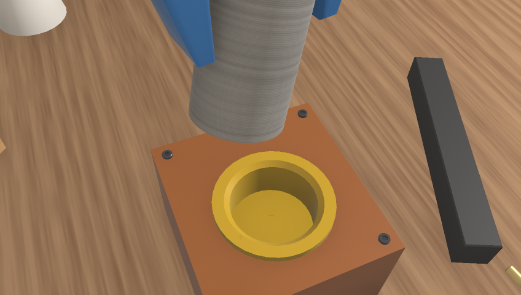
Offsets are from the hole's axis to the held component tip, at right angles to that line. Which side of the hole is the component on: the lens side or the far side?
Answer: the lens side
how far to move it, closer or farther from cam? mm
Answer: farther, 1.4 mm
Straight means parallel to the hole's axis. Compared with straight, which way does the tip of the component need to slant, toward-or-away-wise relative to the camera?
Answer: Away from the camera
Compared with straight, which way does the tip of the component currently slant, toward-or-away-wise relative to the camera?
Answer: Toward the camera
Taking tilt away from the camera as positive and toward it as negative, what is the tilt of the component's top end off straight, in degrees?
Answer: +17°
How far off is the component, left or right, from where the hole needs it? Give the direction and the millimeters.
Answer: 13.2 mm left
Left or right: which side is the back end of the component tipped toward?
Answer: Right
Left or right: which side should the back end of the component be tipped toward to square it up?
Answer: Left
